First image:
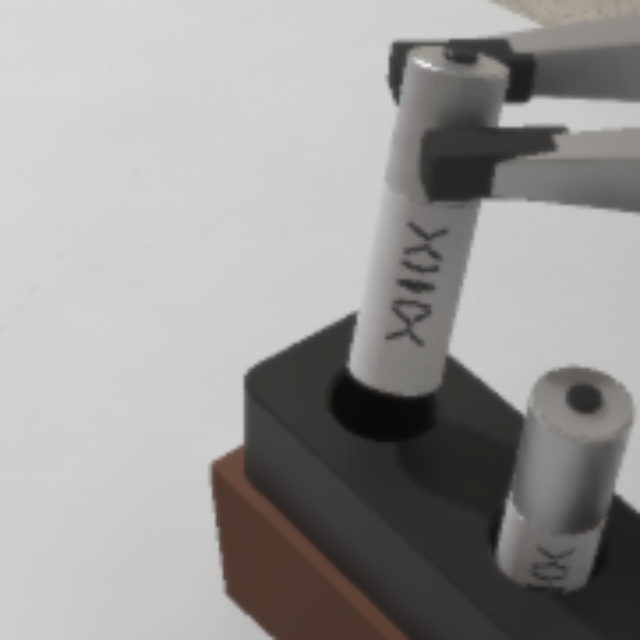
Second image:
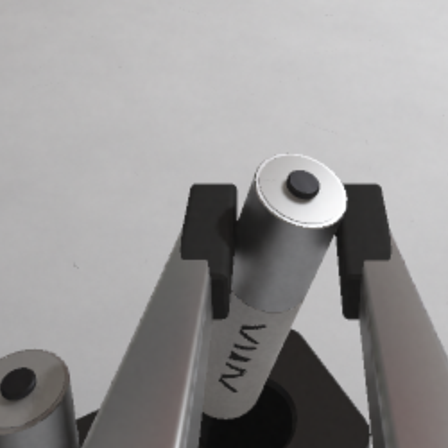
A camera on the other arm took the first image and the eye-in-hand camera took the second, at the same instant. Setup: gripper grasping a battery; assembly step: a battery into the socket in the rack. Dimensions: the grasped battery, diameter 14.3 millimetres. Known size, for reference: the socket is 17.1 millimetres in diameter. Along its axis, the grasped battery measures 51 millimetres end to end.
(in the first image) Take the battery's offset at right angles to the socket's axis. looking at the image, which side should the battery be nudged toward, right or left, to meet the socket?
left

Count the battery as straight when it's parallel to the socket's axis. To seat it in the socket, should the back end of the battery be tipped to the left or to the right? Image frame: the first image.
left

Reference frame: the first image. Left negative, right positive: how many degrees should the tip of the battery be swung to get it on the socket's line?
5°

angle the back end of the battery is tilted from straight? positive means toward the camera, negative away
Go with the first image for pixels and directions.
-18°

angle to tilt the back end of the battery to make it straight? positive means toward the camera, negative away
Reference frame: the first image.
+18°

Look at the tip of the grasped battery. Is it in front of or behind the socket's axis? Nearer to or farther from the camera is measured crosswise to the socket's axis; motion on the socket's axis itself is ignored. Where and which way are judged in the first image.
in front
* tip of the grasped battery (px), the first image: (394, 374)
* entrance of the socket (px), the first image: (384, 399)
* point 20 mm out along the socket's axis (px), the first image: (394, 305)
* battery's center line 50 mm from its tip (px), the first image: (459, 59)
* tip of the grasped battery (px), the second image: (222, 379)
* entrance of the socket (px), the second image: (246, 418)
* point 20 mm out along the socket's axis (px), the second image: (244, 335)
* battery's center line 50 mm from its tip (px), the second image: (301, 187)
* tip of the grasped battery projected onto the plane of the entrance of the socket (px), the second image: (223, 418)
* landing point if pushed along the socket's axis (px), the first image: (389, 418)

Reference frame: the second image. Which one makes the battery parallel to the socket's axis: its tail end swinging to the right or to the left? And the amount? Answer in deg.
left, 15 degrees

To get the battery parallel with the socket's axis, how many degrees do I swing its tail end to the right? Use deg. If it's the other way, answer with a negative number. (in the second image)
-15
